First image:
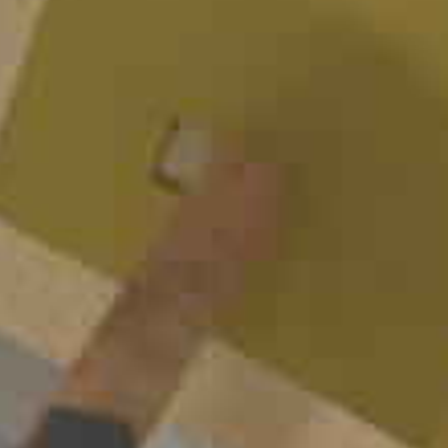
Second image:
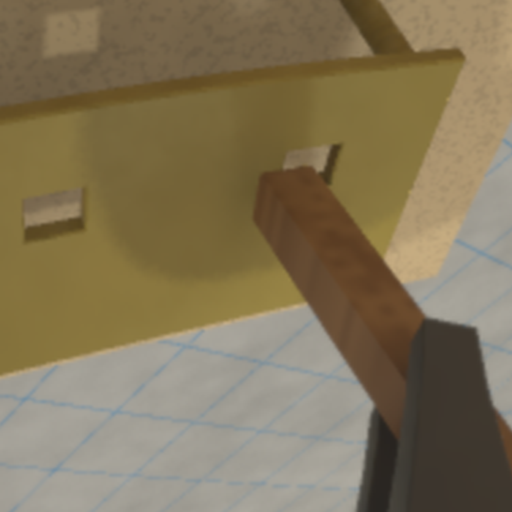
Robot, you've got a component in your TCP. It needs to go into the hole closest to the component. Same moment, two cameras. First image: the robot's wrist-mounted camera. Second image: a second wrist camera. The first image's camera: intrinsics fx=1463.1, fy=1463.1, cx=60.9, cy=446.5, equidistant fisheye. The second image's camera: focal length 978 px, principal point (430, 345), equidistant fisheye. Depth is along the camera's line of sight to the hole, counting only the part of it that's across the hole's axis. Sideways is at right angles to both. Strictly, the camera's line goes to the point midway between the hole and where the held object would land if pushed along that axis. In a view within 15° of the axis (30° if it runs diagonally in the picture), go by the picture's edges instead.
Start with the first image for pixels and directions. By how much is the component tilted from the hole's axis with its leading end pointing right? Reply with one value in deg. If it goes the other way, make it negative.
1
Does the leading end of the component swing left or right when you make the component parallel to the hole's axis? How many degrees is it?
Left, 1°
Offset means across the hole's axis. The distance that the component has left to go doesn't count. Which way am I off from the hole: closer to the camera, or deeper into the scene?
Closer to the camera.
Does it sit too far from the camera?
No.
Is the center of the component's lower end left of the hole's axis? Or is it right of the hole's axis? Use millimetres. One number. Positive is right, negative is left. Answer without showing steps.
4.0
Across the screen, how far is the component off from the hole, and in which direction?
4.0 mm to the right
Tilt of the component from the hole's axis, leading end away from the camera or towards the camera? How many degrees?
Towards, 11°
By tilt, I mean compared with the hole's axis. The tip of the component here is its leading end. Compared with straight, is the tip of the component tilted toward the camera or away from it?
The tip is tilted 11° toward the camera.
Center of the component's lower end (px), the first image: (249, 180)
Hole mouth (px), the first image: (201, 172)
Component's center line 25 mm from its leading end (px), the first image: (125, 376)
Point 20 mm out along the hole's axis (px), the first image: (119, 296)
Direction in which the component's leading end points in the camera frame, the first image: [0.47, -0.73, 0.50]
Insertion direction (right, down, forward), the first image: [0.40, -0.64, 0.66]
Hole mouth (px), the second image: (309, 169)
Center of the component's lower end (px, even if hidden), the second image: (280, 190)
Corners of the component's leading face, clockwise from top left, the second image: (261, 173), (306, 167), (298, 206), (254, 213)
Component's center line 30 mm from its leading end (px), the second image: (385, 339)
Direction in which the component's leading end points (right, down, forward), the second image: [-0.50, -0.68, 0.53]
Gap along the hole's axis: 0.8 mm
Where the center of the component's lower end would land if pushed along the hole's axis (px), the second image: (278, 185)
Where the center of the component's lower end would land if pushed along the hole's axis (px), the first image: (251, 175)
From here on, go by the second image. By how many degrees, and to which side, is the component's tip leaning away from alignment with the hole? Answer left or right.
6 degrees, left
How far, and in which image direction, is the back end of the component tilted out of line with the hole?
6° to the right
